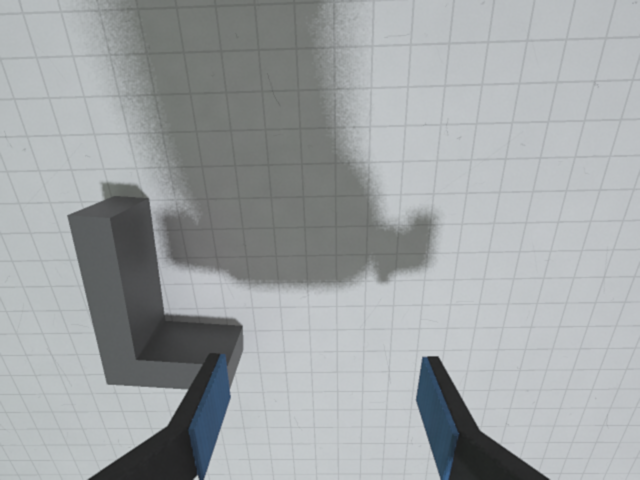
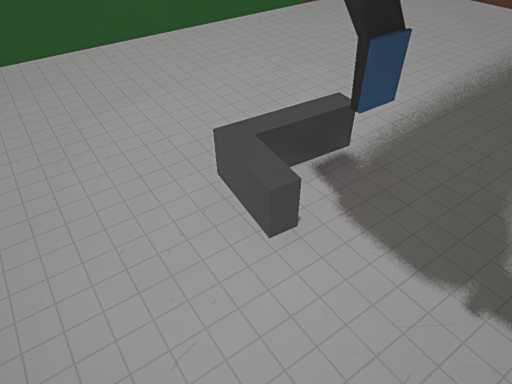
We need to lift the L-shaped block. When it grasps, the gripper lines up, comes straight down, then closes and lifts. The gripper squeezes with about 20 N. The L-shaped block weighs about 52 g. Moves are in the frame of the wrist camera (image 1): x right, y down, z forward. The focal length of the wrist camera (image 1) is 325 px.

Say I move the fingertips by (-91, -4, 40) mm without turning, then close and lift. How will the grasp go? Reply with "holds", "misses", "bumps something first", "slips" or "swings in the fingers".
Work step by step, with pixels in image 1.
Open fingertips: (52, 330) and (189, 331)
Their height above the table: 24 mm
Way in: clear.
The fingers overlap it by 6 mm from their tips.
Width at the pads: 16 mm
Once gripped, the pads press on it head-on.
Weight: about 52 g
Center of mass: (151, 314), 10 mm horizontally from the middle of where it's gripped
The pads can hold that.
Answer: holds

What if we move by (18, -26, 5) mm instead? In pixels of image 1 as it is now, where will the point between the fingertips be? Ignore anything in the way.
(374, 296)

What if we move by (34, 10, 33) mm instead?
(400, 367)
